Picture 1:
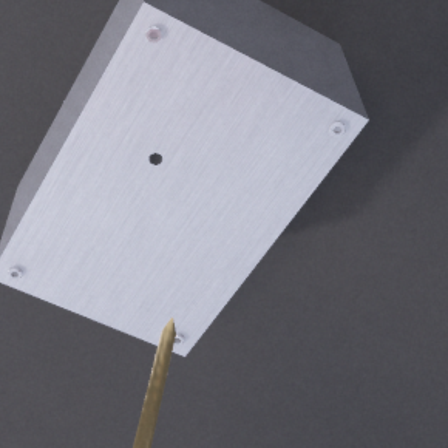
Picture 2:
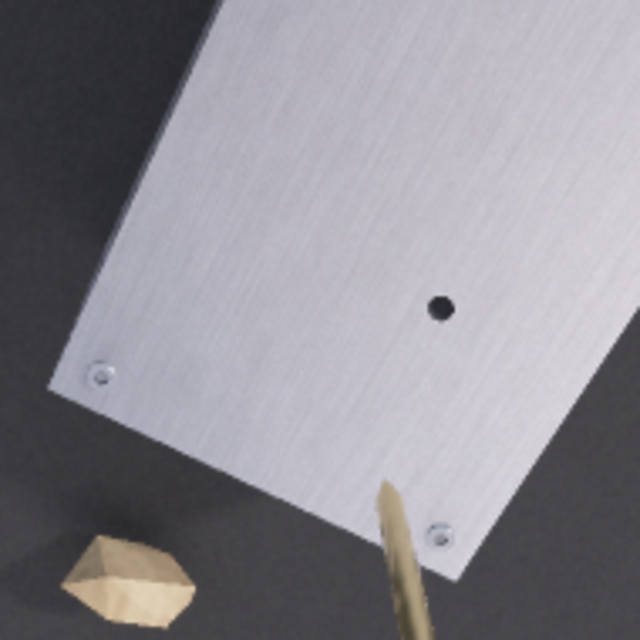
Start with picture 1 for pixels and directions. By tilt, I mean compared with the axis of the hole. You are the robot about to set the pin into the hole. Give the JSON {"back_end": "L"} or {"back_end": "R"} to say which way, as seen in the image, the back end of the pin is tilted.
{"back_end": "L"}
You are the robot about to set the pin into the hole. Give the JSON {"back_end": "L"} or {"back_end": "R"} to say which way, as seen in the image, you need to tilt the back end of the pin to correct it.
{"back_end": "R"}
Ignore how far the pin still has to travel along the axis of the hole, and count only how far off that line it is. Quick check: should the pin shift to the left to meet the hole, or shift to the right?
It should shift to the left.
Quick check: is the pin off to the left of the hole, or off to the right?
It's off to the right.
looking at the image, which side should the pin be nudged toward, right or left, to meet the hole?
left
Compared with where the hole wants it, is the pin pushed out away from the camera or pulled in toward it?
Pushed out
